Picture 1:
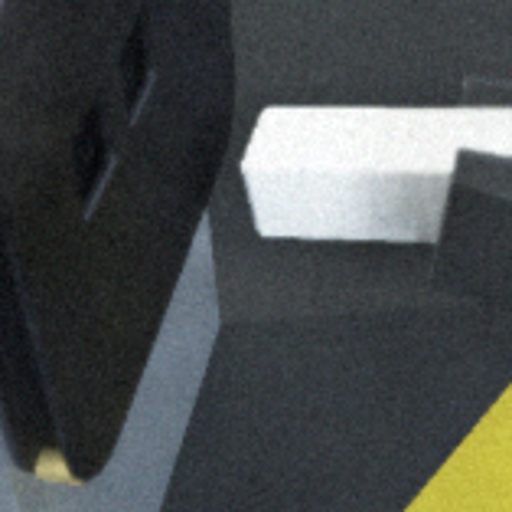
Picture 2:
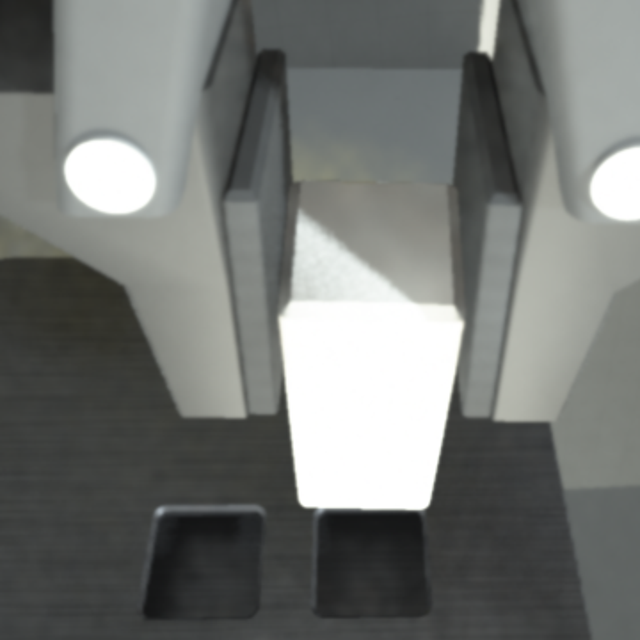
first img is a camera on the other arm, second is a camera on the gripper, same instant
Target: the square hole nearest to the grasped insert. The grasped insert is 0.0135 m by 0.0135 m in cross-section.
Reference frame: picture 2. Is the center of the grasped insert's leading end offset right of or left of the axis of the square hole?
Left
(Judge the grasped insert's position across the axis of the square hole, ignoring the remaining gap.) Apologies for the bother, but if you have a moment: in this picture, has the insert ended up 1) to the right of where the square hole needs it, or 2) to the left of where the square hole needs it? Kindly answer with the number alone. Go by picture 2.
2
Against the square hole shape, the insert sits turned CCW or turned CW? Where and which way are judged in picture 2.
CW
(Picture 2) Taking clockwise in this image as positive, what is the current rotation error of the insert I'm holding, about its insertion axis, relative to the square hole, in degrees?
+2°
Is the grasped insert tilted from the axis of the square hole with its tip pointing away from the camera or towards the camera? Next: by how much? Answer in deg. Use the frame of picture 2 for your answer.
Away, 7 degrees
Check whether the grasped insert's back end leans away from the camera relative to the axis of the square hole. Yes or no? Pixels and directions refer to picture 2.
No
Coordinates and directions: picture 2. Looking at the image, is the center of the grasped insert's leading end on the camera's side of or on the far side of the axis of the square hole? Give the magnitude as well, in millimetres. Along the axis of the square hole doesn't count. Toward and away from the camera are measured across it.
Far side, 0.9 mm
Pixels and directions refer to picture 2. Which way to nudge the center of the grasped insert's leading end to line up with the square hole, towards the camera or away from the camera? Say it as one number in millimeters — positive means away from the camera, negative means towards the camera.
-0.9
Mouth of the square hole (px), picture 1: [95, 152]
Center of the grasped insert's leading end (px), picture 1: [258, 171]
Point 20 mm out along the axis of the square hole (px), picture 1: [228, 167]
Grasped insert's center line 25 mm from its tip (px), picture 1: [432, 175]
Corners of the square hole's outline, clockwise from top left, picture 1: [104, 84], [116, 157], [86, 220], [71, 146]
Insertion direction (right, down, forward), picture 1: [-0.98, -0.11, 0.16]
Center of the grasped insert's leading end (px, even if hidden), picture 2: [364, 449]
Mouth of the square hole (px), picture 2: [370, 558]
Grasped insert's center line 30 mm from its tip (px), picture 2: [371, 292]
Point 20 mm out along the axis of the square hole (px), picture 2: [373, 477]
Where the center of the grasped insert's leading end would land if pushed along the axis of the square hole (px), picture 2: [363, 551]
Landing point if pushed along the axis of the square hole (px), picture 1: [98, 152]
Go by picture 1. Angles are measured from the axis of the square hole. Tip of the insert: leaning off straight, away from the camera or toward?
Away
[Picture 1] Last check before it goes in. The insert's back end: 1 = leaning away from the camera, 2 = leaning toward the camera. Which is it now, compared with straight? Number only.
2
